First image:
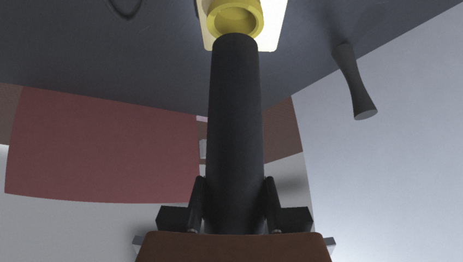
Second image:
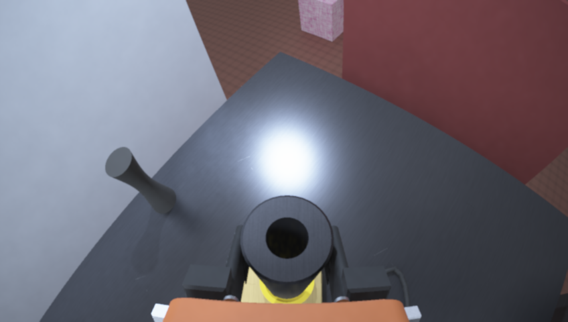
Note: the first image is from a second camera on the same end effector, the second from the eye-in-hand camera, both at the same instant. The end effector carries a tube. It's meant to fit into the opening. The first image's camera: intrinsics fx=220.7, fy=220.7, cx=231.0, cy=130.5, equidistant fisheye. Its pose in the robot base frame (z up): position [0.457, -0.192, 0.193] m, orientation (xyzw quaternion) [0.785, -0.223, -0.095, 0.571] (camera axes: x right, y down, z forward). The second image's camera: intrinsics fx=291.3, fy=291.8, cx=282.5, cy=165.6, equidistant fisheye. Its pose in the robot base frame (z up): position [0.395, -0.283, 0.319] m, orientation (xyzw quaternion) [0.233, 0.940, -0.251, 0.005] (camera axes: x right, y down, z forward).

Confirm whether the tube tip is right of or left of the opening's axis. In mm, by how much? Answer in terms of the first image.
0 mm
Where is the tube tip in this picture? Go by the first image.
(235,48)
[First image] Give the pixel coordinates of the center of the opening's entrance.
(235,24)
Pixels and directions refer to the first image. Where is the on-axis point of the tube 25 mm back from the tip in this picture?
(235,73)
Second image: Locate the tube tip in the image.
(286,277)
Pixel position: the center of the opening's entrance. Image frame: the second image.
(286,280)
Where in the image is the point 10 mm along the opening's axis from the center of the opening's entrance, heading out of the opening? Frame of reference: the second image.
(286,279)
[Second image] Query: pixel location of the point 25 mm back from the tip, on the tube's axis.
(286,273)
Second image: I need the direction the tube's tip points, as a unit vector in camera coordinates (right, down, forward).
[0.01, 0.48, 0.88]
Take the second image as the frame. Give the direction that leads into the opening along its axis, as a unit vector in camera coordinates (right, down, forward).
[0.01, 0.47, 0.88]
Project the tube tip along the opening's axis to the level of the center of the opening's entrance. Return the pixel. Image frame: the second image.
(286,280)
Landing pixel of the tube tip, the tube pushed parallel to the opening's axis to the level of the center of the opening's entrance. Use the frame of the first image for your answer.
(235,24)
